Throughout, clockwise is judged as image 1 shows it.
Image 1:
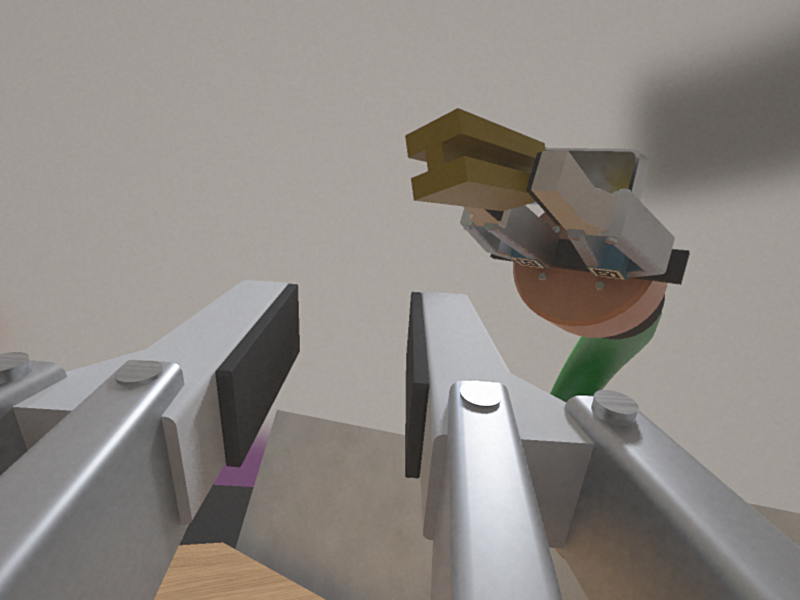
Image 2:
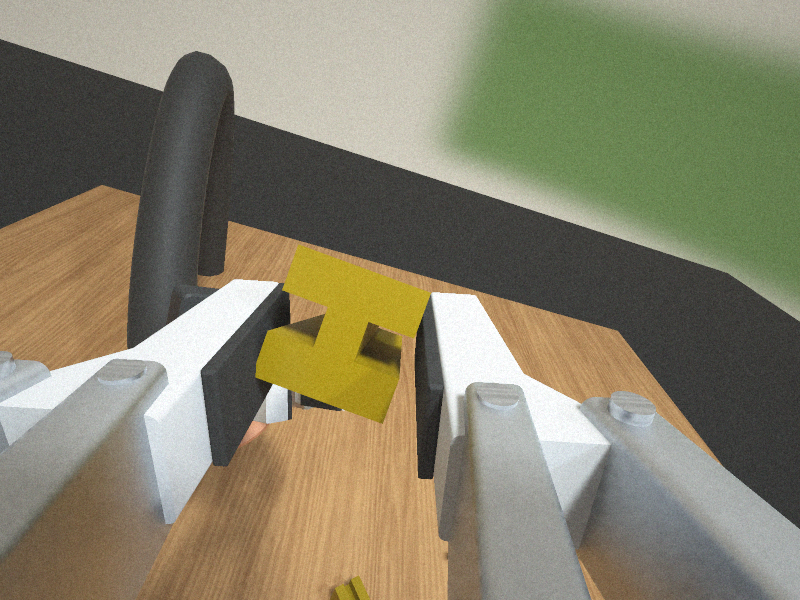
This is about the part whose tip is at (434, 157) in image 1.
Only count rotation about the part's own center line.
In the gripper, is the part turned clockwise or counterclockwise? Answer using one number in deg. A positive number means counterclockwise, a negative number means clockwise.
16
